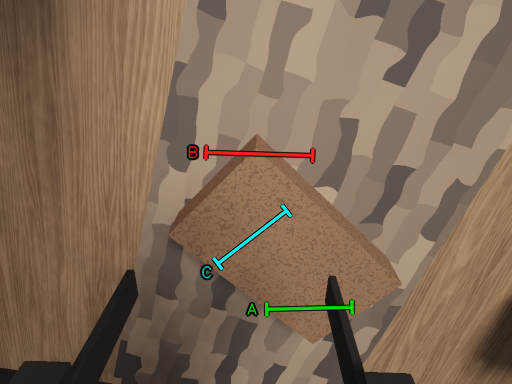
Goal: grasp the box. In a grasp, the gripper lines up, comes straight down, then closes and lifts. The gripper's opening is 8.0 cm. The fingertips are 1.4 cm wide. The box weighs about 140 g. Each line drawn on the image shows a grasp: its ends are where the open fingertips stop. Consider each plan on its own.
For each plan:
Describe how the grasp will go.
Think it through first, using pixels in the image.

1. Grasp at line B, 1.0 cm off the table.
Open fingertips: (206, 152) and (312, 155)
Way in: clear.
The fingers overlap it by 2.6 cm from their tips.
They meet a corner or a slope.
That's too steep for friction to hold.
Answer: It slips out as the fingers close.

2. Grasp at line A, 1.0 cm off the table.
Open fingertips: (266, 309) and (352, 307)
Way in: clear.
The fingers overlap it by 2.6 cm from their tips.
They meet a corner or a slope.
That's too steep for friction to hold.
Answer: It slips out as the fingers close.
